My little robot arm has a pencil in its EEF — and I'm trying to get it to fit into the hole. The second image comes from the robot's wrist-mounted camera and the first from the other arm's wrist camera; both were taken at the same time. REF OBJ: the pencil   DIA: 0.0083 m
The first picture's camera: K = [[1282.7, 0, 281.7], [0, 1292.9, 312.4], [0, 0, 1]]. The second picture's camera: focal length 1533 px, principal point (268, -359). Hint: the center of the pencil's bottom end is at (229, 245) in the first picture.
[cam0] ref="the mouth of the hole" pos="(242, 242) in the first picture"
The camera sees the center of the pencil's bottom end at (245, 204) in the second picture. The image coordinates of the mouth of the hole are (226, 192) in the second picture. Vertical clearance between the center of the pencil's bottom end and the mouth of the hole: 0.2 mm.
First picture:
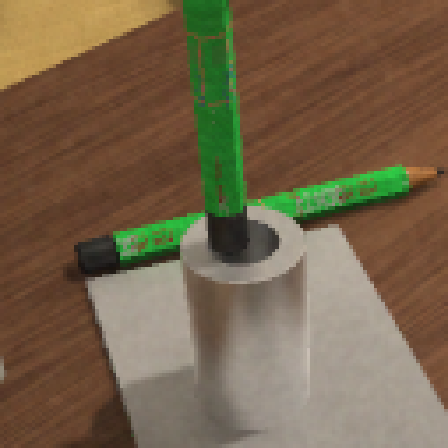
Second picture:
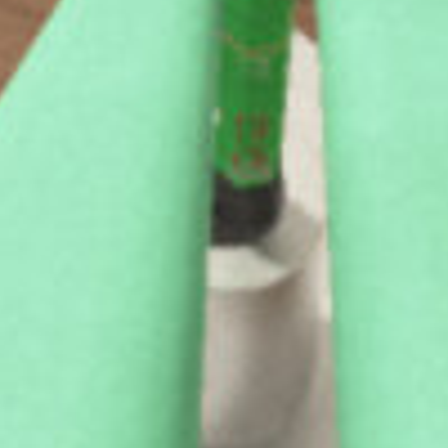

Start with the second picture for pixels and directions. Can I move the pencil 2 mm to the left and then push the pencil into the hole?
Yes. It's already straight, so go ahead.
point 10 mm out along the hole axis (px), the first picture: (239, 201)
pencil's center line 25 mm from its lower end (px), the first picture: (219, 141)
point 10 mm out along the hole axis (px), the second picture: (226, 146)
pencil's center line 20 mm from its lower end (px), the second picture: (251, 108)
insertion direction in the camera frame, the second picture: [-0.02, 0.78, 0.63]
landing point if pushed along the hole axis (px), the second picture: (245, 205)
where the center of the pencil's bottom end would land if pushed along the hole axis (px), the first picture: (229, 246)

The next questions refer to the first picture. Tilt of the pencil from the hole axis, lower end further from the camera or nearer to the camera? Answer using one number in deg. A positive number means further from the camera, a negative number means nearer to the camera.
+1.1
